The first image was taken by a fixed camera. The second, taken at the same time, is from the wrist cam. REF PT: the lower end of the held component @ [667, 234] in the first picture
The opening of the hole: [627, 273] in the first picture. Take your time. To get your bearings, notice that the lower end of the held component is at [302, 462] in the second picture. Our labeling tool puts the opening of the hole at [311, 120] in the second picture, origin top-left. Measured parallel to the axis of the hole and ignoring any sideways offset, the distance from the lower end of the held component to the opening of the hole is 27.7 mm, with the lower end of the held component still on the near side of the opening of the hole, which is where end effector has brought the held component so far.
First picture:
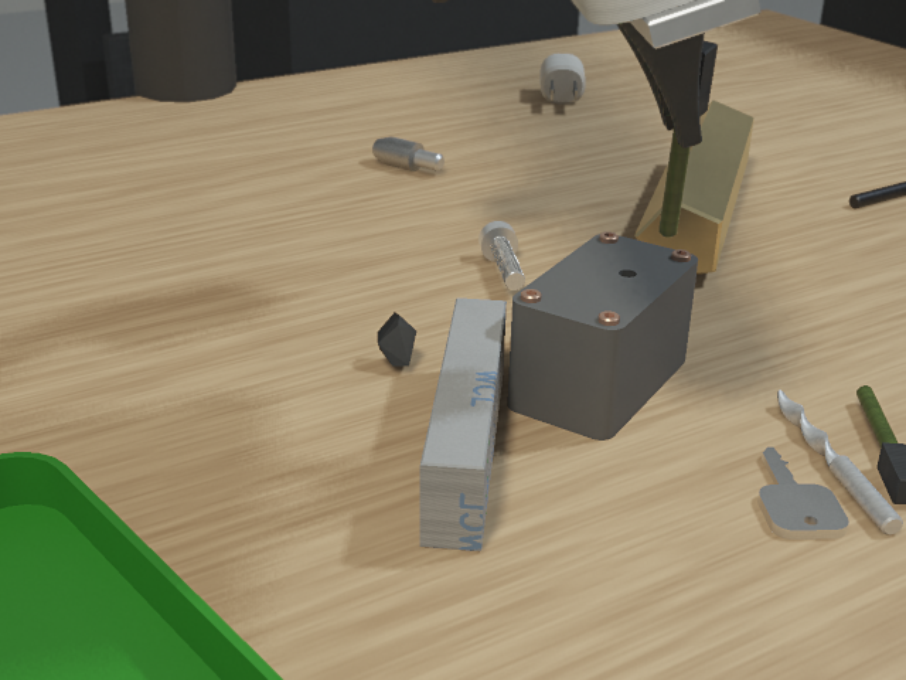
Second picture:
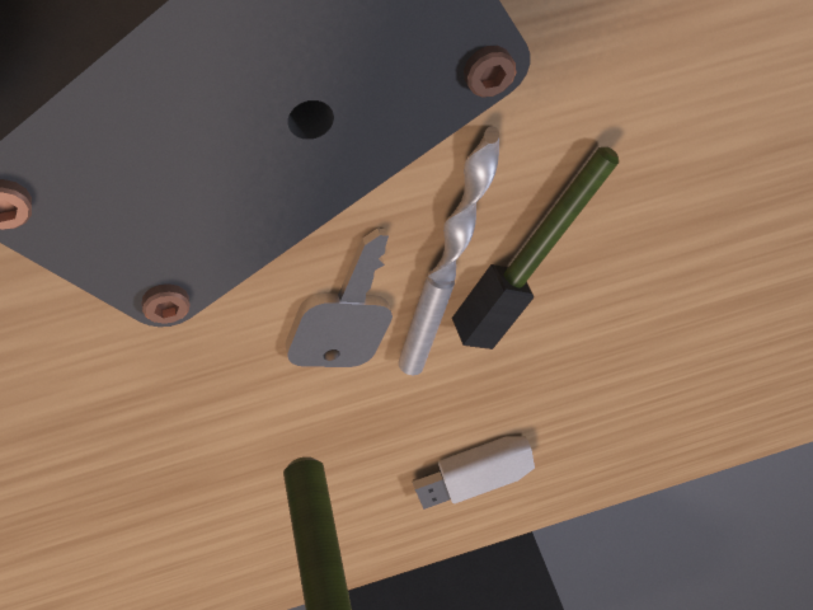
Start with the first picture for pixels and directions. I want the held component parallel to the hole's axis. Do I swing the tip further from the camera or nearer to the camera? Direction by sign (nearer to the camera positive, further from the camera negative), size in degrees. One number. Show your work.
If it were straight, the held component would be seen about 67° from end-on
It's seen about 61° from end-on
Its back end leans 67 - 61 = 6° nearer to the camera, so its tip points further from the camera
=> 6
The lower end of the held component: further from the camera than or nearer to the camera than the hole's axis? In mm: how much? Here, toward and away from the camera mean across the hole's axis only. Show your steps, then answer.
The first picture: tip at [667, 234], hole at [627, 273]
The second picture: tip at [302, 462], hole at [311, 120]
Let g be the gap along the axis, d the offset away from the first picture's camera, and s the offset to the right in the first picture
s ≈ 10.5 mm
In the first picture it looks 12.0 mm out along the axis: 0.91 g + 0.42 d - 0.01 s = 12.0
In the second picture it looks 40.0 mm out along the axis: 0.61 g - 0.55 d + 0.57 s = 40.0
Solving: g = 27.7 mm, d = -31.1 mm
=> 31.1 mm nearer
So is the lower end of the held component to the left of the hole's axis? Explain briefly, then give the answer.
Tip at [667, 234], hole at [627, 273]
Gap along the axis ≈ 27.7 mm
Pushed straight in, it lands at [657, 320]
Its miss has a component of 34.6 px to the right
Scale that way ≈ 3.29 px/mm
Offset = 34.6 / 3.29 = 10.5 mm
=> No
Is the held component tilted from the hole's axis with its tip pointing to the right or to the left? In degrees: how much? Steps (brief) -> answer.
Tip at [667, 234]
20 mm back along its center line: [676, 171]
If it were straight, that would be at [675, 167]
The difference has a component of 2.1 px to the right
At about 3.69 px/mm, that's 2.1 / 3.69 = 0.6 mm
Its back end leans asin(0.6 / 20) = 2° that way, so its tip points to the left
=> 2° left
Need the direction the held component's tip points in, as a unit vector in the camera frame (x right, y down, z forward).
[-0.02, 0.82, 0.58]
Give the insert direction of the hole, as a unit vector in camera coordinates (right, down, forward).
[-0.02, 0.88, 0.48]
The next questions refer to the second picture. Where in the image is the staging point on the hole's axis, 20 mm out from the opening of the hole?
[348, 229]
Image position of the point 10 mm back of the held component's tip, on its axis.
[315, 537]
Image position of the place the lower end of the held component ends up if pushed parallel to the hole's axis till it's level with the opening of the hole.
[265, 305]
